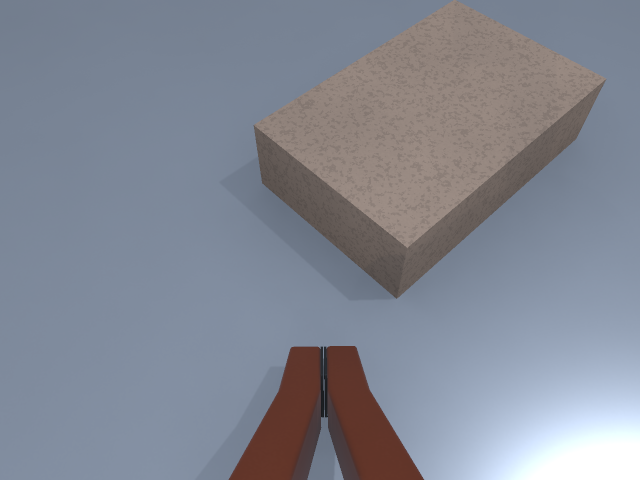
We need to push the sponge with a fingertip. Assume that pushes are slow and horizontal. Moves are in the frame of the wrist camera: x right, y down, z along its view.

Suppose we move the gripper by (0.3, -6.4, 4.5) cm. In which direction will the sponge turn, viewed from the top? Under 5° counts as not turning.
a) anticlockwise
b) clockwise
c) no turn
b

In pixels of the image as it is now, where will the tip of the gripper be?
(329, 169)

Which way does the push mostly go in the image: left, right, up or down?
up

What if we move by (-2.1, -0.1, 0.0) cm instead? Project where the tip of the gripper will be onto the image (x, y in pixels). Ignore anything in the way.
(252, 363)

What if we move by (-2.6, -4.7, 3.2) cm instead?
(250, 212)
